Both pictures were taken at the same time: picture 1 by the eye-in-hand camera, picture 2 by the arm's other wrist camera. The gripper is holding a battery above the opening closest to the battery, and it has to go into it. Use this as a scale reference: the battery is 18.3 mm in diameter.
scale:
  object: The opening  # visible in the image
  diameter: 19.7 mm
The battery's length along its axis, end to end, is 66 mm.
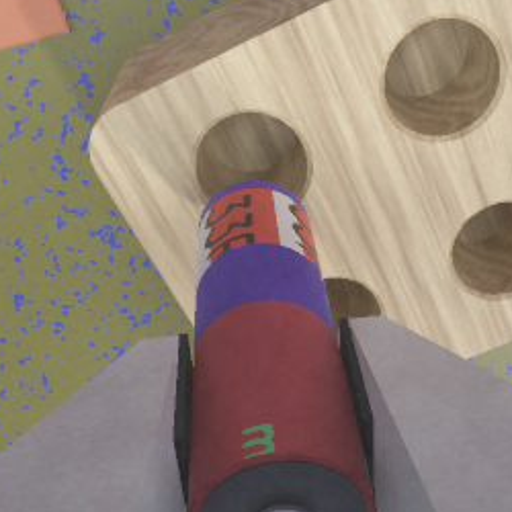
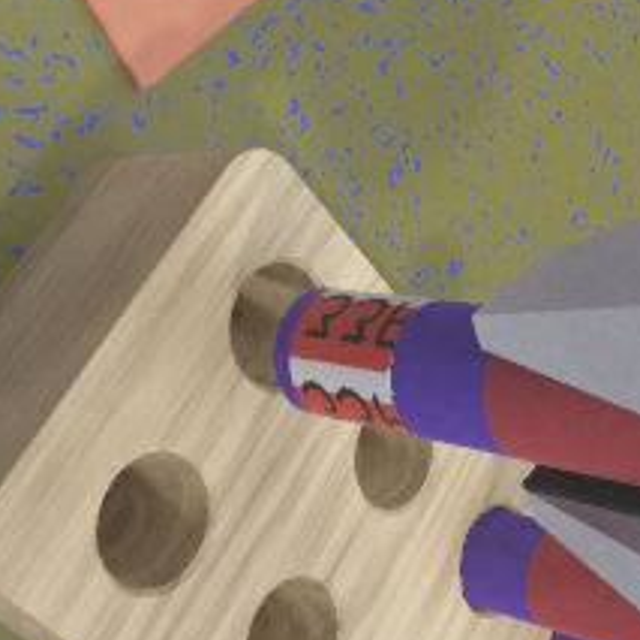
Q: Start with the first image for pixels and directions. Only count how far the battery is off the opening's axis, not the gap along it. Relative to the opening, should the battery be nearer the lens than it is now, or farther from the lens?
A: Nearer
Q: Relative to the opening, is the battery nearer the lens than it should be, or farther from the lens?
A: Farther
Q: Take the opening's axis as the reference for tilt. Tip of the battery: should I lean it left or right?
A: Right.
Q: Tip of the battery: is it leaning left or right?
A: Left.
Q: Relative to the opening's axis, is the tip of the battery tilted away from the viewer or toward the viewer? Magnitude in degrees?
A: 0°
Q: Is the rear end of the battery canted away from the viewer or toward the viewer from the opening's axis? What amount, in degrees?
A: 0°
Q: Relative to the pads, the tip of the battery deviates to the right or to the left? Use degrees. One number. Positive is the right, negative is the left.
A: 0
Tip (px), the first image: (254,231)
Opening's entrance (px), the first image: (251,169)
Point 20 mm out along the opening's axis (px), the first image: (252,217)
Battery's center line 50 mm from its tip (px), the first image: (273,426)
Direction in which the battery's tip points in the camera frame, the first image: [-0.09, -0.53, 0.84]
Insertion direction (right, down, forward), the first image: [-0.06, -0.53, 0.85]
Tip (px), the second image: (319,350)
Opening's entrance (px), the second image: (282,325)
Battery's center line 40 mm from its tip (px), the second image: (547,387)
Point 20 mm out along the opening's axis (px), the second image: (374,334)
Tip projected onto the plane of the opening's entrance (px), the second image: (258,342)
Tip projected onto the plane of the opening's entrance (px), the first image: (253,198)
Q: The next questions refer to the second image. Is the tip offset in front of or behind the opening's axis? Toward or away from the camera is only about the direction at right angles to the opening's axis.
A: In front
